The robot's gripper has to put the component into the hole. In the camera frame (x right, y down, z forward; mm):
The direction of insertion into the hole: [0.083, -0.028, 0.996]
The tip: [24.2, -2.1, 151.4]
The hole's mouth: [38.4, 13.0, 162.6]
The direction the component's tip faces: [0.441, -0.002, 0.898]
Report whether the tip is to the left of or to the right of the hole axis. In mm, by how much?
left, 13.3 mm

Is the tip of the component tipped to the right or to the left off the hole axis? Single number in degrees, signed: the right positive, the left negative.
21

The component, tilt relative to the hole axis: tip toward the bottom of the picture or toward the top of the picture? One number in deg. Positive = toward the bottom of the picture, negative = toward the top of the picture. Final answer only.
1

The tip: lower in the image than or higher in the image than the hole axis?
higher
